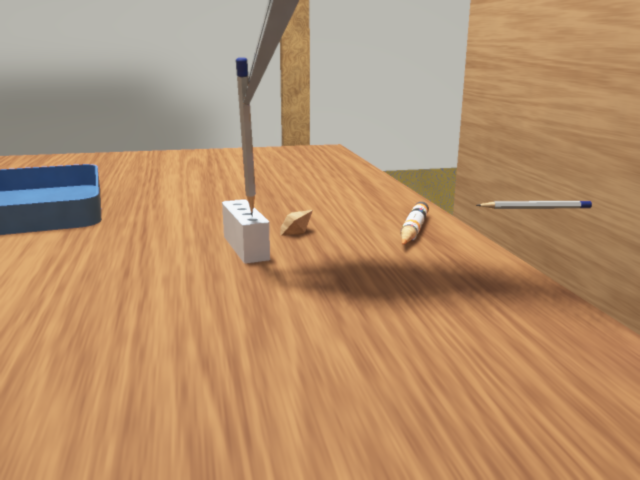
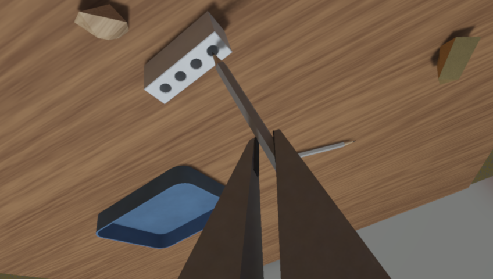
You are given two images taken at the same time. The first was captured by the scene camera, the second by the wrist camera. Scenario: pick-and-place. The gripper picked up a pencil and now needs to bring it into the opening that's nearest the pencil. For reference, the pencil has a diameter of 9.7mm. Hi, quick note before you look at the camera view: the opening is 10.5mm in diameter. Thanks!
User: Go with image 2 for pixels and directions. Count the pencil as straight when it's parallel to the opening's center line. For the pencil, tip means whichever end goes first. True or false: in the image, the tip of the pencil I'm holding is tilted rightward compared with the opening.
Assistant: False
